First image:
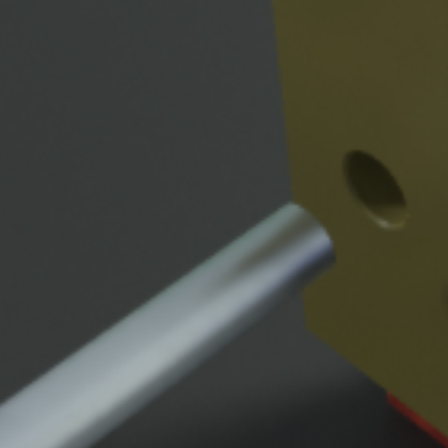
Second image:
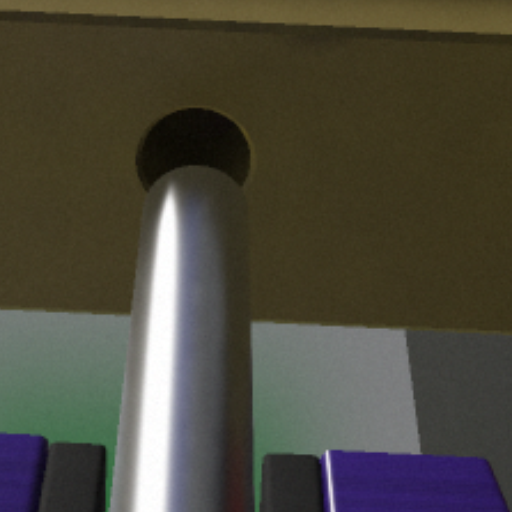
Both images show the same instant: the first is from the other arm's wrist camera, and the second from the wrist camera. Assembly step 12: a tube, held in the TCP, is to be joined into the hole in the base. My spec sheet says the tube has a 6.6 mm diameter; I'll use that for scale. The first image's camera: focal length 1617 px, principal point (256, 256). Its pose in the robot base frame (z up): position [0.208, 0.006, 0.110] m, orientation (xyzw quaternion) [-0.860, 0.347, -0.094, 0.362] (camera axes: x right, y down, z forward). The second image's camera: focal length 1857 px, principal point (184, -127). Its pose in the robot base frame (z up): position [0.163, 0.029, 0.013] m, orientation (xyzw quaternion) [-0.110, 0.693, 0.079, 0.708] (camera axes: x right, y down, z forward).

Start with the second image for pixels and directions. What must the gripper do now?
It's lined up and straight, so push it straight in.
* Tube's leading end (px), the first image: (307, 237)
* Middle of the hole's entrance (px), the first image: (374, 190)
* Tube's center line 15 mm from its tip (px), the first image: (170, 336)
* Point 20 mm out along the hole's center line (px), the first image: (197, 317)
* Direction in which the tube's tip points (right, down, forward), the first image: [0.74, -0.53, 0.41]
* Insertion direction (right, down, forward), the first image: [0.74, -0.53, 0.41]
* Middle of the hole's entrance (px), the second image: (195, 161)
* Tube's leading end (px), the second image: (196, 215)
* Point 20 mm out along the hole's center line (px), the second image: (188, 310)
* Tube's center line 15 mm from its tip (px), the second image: (190, 337)
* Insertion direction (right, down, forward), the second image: [0.03, -0.26, 0.96]
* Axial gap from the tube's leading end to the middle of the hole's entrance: 7.7 mm
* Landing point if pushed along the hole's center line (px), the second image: (198, 163)
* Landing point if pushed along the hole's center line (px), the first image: (373, 190)
